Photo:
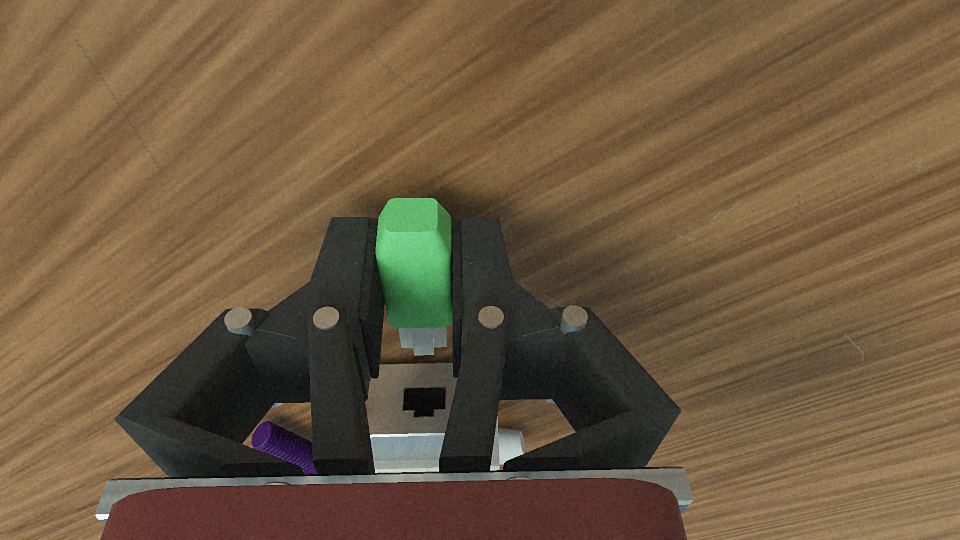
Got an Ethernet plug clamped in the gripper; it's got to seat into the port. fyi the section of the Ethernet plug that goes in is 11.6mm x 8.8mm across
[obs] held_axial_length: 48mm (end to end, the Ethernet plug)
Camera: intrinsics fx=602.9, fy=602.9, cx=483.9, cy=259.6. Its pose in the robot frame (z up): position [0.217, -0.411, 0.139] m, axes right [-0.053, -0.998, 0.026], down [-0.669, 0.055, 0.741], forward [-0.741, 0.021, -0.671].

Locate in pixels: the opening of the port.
[424, 398]
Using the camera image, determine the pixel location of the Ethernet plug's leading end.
[424, 336]
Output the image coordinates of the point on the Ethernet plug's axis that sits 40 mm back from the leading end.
[414, 239]
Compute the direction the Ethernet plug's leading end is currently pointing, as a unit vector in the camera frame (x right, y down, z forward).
[-0.03, 0.61, 0.79]
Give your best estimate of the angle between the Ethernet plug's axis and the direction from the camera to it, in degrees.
30°
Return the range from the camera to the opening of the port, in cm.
18.1 cm
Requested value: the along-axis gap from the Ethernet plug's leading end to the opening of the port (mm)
27.8 mm
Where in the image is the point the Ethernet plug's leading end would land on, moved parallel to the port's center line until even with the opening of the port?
[432, 391]
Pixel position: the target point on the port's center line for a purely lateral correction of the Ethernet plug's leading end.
[415, 344]
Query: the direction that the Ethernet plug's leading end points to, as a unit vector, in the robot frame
[-0.99, 0.08, -0.08]
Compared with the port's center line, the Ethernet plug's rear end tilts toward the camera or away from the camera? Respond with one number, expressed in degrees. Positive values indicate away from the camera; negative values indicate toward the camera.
-5
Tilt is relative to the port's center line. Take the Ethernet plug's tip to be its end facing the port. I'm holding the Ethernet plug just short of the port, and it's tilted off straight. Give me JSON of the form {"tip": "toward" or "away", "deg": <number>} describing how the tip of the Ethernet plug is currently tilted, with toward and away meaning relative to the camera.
{"tip": "away", "deg": 5}
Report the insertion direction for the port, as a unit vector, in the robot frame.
[-1.00, 0.05, 0.00]
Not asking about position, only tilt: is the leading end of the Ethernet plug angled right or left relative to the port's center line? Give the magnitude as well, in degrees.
left, 1°
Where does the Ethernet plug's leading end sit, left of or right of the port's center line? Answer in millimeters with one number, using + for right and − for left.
2.5
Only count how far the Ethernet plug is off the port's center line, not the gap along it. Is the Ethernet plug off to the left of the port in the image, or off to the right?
It's off to the right.
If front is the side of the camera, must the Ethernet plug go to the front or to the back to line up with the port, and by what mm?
To the front, 1.9 mm.
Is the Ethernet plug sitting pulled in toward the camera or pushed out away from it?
Pushed out away from the camera, 1.9 mm.
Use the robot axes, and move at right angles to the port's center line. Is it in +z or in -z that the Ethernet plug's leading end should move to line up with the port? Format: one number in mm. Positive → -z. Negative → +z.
-2.3
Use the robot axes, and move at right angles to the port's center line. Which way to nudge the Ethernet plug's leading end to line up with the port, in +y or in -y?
+y
